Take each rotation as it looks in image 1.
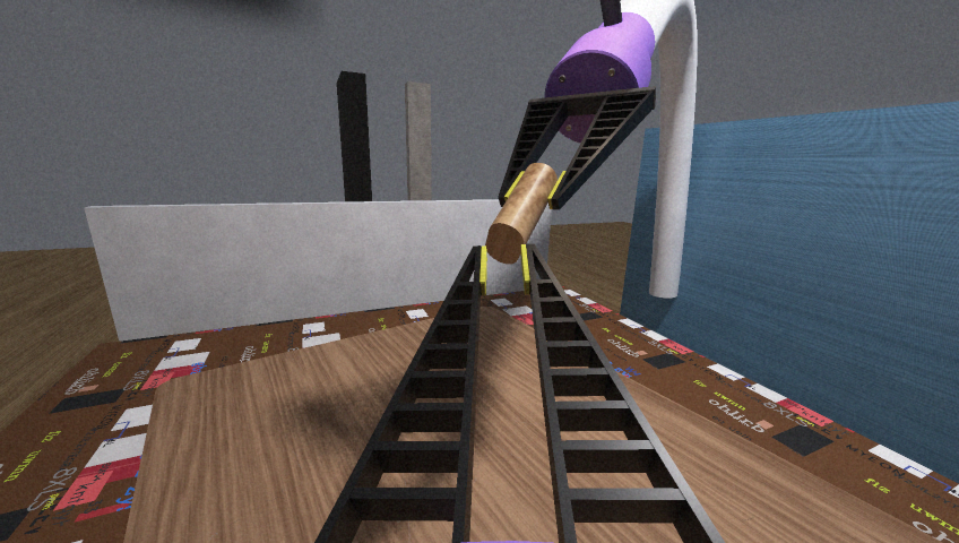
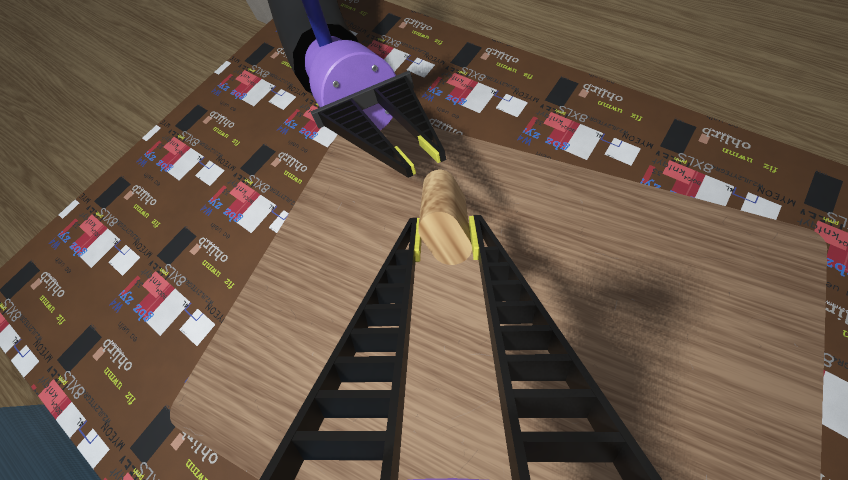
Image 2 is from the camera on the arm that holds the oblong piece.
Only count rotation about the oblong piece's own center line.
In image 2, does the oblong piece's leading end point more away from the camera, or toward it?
away

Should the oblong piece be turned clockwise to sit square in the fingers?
no

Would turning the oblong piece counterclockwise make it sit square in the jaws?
yes
